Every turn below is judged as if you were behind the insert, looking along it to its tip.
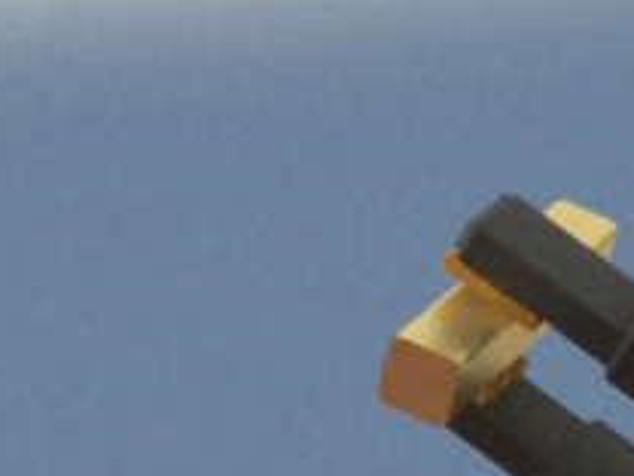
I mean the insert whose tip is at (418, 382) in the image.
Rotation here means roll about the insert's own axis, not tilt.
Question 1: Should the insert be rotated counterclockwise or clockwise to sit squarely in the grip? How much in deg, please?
Counterclockwise, 13.7°
